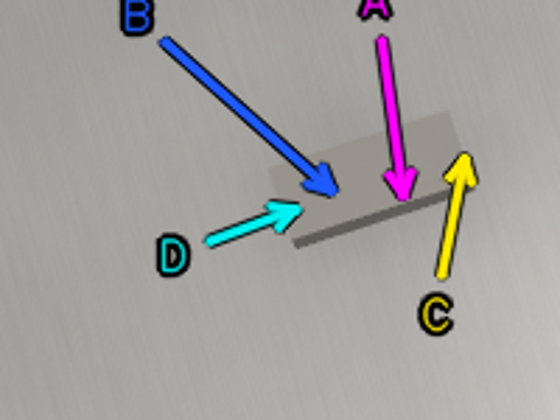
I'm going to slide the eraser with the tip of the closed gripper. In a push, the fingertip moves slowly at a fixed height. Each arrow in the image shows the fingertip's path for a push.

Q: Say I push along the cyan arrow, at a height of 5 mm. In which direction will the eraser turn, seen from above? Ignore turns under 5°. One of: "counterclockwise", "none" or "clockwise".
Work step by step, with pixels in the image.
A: The push goes from (209, 241) to (295, 209).
In the image, it goes mostly right.
The center of mass is at (372, 180).
The push's line passes through the center of mass.
Pushing right, through the center of mass, slides it with almost no turn.
Answer: none
